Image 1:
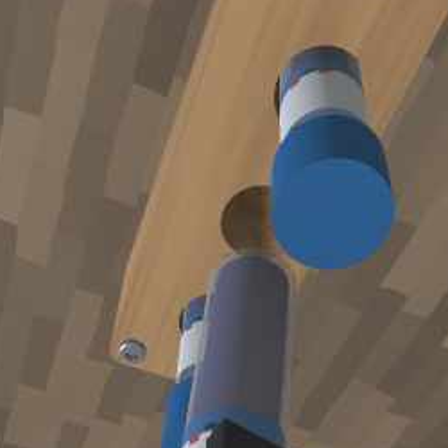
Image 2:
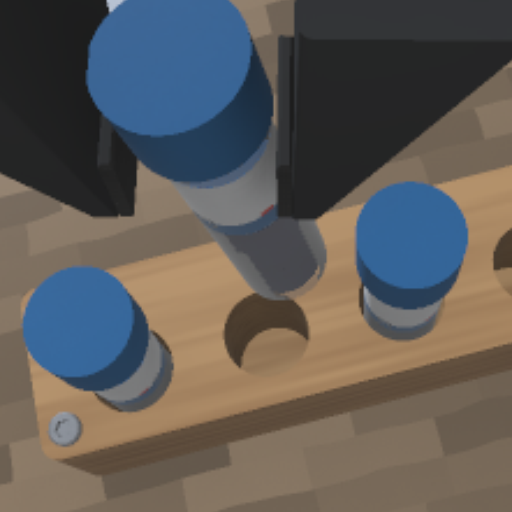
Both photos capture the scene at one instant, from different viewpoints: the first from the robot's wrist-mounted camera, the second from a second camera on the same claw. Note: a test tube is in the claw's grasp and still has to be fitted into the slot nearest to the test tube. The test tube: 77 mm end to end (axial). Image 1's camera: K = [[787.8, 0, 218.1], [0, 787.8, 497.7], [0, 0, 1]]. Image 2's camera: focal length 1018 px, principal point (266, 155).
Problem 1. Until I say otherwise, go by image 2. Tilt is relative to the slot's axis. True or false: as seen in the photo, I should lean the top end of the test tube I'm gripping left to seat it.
False
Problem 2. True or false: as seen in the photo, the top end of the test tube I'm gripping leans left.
True
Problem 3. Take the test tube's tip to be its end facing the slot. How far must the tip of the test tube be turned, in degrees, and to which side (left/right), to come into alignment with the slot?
6 degrees, left
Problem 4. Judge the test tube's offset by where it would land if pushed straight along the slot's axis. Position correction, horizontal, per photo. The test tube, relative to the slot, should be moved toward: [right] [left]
Left
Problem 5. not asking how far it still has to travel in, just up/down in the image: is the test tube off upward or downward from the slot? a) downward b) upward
b
